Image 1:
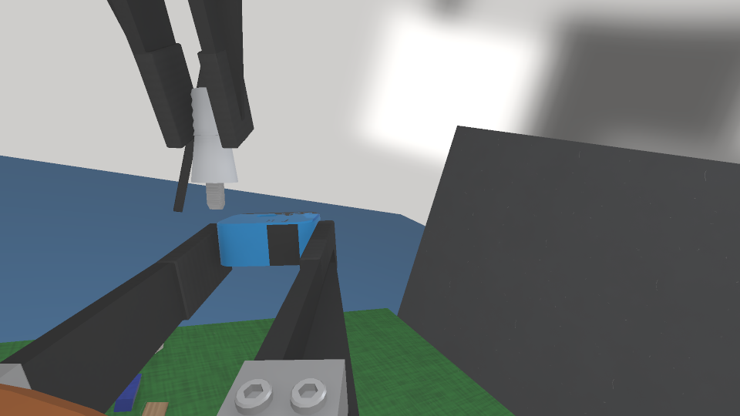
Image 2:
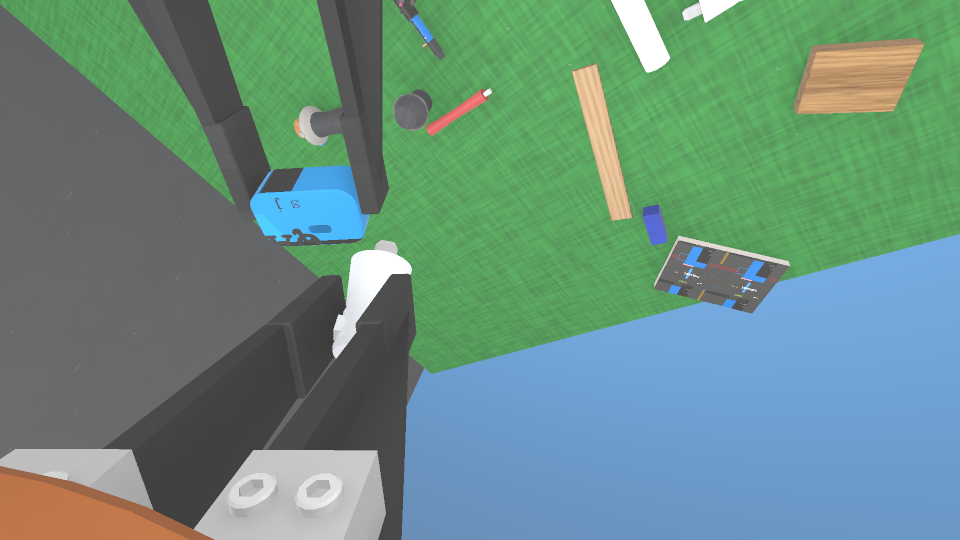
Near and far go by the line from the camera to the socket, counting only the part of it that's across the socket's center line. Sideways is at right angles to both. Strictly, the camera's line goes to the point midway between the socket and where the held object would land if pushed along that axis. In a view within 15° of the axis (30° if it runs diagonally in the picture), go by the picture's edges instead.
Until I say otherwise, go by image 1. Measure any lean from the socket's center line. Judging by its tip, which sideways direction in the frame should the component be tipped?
Right

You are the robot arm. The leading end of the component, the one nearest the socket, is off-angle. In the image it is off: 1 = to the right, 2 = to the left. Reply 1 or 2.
2

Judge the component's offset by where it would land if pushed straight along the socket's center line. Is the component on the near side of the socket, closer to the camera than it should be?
No

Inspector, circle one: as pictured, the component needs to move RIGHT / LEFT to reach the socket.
Right

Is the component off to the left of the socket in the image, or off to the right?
It's off to the left.

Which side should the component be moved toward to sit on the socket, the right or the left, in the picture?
right
